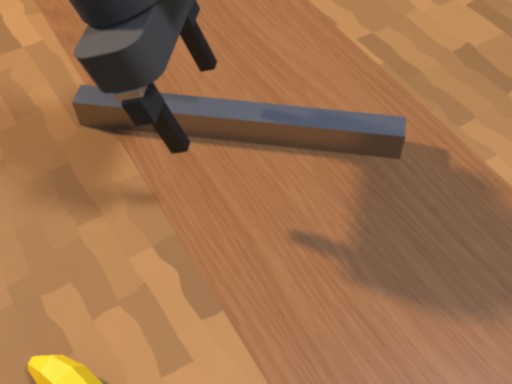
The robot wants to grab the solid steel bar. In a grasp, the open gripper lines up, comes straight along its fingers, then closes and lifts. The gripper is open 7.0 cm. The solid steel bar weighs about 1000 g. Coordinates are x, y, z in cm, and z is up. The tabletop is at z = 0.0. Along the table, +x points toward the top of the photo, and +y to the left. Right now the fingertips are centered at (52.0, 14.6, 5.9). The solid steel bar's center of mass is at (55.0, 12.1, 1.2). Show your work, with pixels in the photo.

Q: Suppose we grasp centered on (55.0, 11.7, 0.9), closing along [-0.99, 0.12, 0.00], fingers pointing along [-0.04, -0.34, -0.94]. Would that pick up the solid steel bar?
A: Open fingertips: (235, 157) and (247, 93)
Their height above the table: 0.9 cm
Way in: clear.
The fingers overlap it by 2.0 cm from their tips.
Width at the pads: 2.0 cm
Once gripped, the pads press on it head-on.
Weight: about 1000 g
Center of mass: (236, 121)
The pads can hold that.
Answer: Yes
